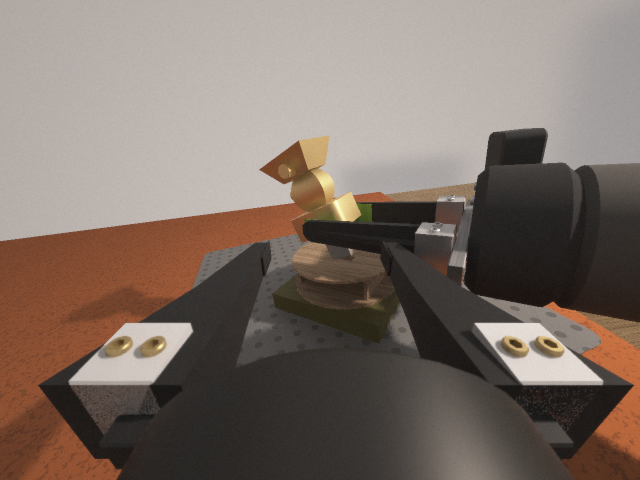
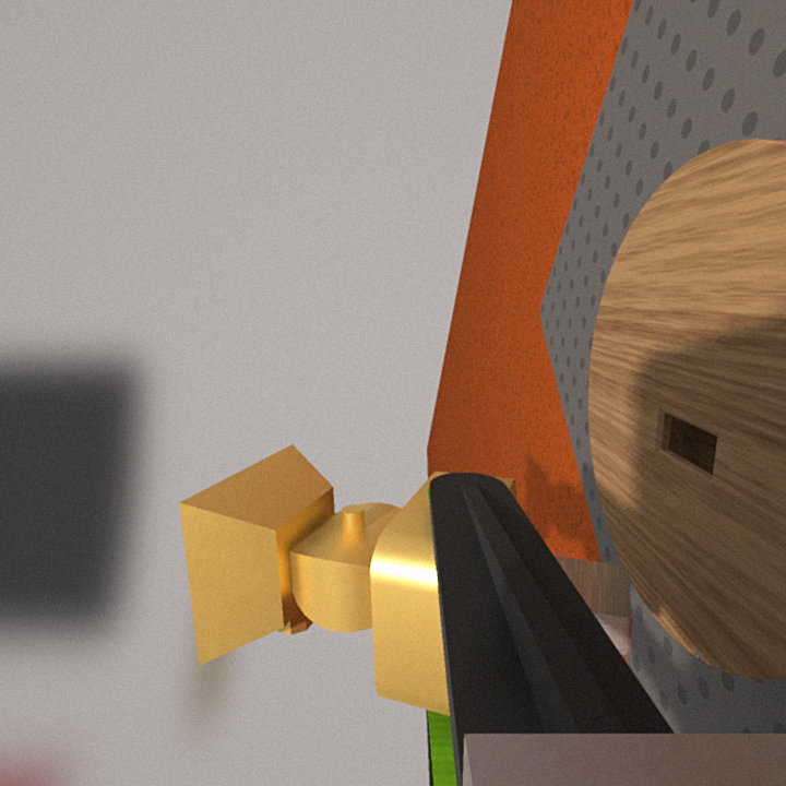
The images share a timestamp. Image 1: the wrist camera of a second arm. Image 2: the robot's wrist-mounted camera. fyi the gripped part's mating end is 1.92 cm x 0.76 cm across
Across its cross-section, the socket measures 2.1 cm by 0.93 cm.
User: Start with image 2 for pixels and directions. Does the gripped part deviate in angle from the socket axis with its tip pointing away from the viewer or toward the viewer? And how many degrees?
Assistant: toward, 20°
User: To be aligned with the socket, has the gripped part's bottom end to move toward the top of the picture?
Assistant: yes
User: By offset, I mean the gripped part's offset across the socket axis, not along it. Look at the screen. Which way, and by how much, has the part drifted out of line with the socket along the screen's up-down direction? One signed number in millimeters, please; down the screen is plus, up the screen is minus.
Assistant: +33.6 mm
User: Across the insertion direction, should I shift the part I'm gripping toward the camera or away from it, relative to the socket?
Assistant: I should shift it away from the camera.
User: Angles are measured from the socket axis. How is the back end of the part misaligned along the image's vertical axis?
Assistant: Tilted up
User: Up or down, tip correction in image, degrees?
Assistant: Up 7°
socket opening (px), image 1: (343, 256)
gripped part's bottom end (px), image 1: (343, 255)
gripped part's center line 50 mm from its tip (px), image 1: (317, 201)
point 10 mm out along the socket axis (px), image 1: (342, 247)
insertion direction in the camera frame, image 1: [0.12, 0.92, 0.37]
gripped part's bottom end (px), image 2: (628, 607)
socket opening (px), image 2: (682, 443)
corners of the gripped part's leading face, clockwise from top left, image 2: (627, 568), (632, 618), (630, 653), (625, 598)
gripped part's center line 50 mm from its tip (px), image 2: (396, 566)
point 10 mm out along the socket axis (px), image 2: (637, 443)
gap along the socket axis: 17.2 mm
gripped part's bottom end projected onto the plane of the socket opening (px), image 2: (714, 607)
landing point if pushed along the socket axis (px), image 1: (345, 273)
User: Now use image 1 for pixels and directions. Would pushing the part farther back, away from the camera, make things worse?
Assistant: No
